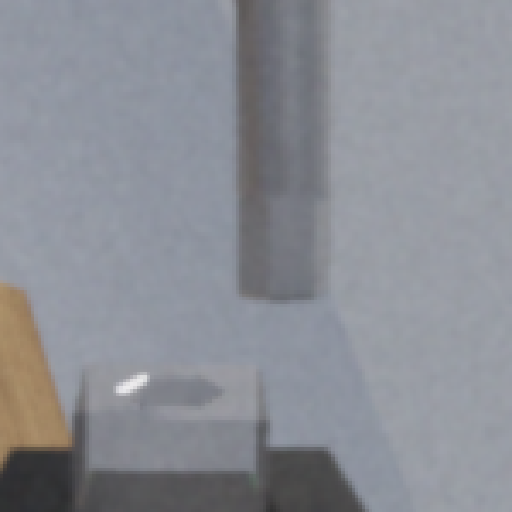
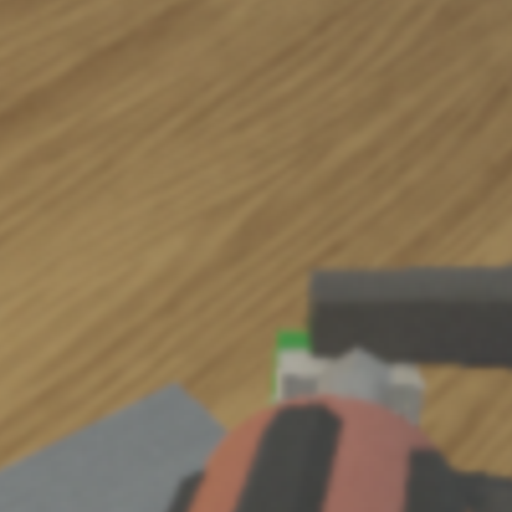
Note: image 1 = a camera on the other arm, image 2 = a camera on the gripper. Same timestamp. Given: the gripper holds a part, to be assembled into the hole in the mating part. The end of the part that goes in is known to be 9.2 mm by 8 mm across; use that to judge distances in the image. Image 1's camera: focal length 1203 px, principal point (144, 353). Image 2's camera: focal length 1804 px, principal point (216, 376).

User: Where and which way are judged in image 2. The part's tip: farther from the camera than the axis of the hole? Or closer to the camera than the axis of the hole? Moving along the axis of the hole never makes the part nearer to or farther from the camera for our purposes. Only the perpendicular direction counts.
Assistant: Closer
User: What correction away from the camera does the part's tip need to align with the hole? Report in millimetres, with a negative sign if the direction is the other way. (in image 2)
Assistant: 10.5
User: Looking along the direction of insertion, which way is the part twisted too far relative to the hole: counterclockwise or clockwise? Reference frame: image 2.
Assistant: counterclockwise
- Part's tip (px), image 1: (283, 296)
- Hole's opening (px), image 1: (171, 390)
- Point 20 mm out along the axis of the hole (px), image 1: (172, 192)
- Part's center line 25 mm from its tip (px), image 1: (283, 34)
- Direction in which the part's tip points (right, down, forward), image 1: [0.02, 0.99, 0.17]
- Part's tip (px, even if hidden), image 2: (358, 386)
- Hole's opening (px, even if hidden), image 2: (345, 453)
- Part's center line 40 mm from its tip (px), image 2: (334, 501)
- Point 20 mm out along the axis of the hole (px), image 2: (357, 506)
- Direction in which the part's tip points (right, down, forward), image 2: [0.13, -0.26, 0.96]
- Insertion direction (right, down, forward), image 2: [0.00, -0.25, 0.97]
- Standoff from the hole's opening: 9.7 mm
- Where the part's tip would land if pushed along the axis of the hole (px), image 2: (352, 365)
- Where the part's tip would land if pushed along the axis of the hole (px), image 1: (280, 390)
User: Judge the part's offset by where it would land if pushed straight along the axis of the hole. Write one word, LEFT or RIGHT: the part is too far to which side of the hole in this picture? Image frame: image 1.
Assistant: RIGHT
